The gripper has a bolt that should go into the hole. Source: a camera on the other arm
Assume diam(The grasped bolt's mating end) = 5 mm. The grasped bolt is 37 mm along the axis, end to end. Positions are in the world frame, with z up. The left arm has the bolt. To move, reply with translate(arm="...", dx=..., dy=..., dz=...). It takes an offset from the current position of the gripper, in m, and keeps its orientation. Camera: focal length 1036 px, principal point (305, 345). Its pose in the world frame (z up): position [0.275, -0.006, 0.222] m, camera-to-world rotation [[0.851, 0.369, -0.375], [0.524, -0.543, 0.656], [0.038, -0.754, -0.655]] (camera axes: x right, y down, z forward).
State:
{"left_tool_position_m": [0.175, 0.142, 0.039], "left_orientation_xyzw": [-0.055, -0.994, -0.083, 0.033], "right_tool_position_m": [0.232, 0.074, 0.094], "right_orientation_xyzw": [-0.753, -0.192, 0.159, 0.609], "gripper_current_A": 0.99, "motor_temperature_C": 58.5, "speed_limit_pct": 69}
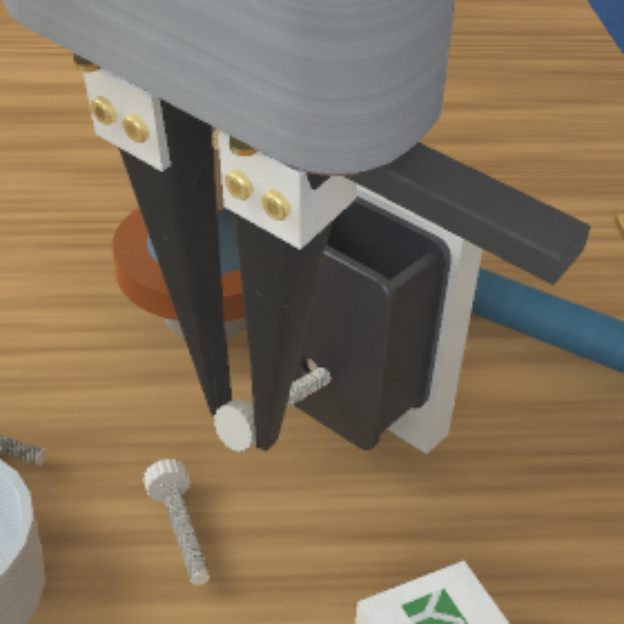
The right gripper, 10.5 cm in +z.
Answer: translate(arm="right", dx=0.000, dy=0.000, dz=0.105)
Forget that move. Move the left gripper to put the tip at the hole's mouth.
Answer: translate(arm="left", dx=-0.005, dy=0.002, dz=-0.002)
